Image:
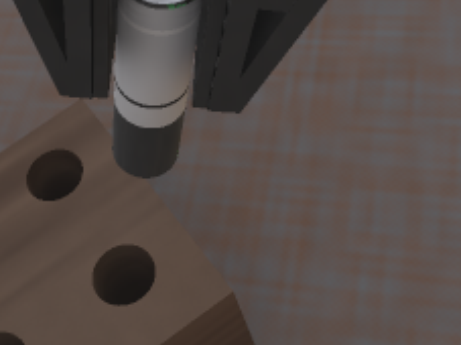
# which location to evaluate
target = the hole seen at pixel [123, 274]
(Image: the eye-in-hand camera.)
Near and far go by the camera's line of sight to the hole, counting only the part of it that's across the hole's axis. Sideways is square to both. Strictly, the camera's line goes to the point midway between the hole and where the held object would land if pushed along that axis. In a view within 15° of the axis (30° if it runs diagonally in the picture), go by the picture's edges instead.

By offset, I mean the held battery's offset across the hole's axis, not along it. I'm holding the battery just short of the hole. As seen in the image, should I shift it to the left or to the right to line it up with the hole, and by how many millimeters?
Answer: To the left, 12 mm
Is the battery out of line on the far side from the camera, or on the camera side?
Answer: On the far side from the camera, 8 mm.
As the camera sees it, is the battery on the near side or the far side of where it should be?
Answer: the far side
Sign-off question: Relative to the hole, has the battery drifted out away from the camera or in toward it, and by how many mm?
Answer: Out away from the camera, 8 mm
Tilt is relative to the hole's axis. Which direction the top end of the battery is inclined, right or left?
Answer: It is inclined to the right.
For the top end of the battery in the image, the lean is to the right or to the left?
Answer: right
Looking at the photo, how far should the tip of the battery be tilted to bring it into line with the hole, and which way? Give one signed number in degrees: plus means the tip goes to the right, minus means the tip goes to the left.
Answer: 13°
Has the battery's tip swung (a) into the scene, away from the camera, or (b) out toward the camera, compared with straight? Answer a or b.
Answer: a
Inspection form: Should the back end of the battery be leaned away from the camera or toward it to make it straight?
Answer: The back end should be leaned 11° away from the camera.
